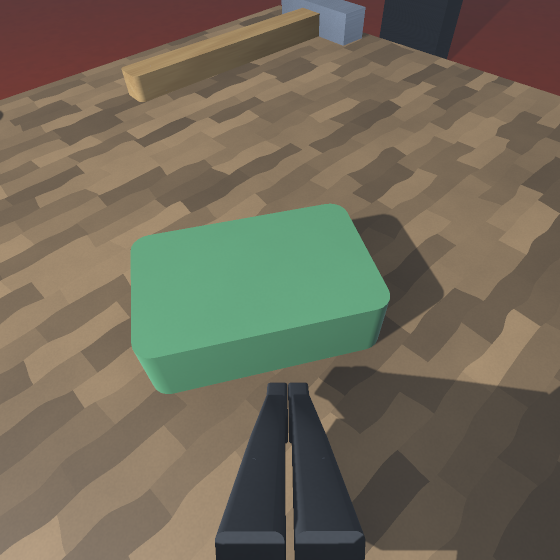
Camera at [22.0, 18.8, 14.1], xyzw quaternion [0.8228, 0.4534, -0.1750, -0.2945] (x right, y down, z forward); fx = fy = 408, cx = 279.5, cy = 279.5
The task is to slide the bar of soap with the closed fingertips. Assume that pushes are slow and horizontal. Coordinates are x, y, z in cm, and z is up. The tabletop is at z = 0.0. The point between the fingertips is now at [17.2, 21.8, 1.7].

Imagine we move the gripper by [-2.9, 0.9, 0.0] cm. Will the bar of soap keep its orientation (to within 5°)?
Yes.
